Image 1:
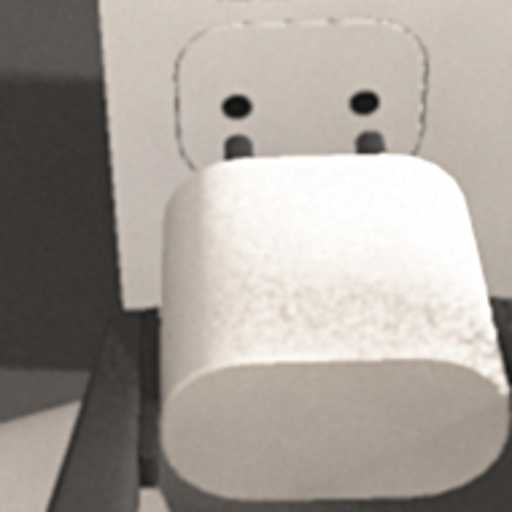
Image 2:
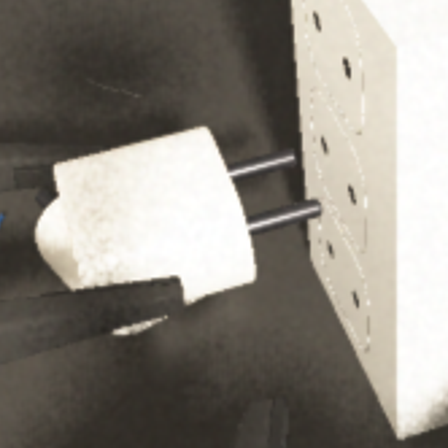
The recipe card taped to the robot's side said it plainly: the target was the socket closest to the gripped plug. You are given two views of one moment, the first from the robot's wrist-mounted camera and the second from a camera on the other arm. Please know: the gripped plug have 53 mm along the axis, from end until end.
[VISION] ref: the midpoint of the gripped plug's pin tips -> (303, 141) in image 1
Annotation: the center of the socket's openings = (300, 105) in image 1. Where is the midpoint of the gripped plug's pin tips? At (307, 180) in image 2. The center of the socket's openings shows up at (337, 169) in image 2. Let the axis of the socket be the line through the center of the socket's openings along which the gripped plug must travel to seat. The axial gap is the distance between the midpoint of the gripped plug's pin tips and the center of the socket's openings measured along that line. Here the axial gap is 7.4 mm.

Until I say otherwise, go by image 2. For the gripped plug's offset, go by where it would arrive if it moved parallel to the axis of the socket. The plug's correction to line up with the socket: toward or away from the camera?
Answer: Toward

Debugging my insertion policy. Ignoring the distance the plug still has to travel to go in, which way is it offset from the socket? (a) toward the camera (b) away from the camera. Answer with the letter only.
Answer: b

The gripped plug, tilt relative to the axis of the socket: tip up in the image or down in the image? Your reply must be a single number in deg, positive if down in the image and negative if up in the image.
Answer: -1

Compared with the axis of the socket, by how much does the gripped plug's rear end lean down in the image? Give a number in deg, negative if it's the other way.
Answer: 1

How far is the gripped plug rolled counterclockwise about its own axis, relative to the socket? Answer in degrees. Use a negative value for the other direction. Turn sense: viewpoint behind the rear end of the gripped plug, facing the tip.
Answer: 0

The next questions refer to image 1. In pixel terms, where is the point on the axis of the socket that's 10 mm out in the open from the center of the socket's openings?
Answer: (305, 145)

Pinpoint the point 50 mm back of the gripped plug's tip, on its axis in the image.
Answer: (332, 411)

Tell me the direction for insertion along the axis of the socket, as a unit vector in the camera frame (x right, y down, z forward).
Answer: [-0.01, -0.55, 0.83]

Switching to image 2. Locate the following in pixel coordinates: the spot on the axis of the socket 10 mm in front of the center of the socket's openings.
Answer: (296, 179)

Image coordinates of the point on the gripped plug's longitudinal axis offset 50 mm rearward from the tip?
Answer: (88, 240)

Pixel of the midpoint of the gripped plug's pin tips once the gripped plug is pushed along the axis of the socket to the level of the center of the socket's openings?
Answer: (337, 173)

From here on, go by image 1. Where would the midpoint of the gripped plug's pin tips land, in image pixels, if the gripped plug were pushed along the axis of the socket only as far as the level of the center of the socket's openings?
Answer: (299, 111)

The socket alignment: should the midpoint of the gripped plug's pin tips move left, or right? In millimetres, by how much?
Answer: Right, 0.2 mm
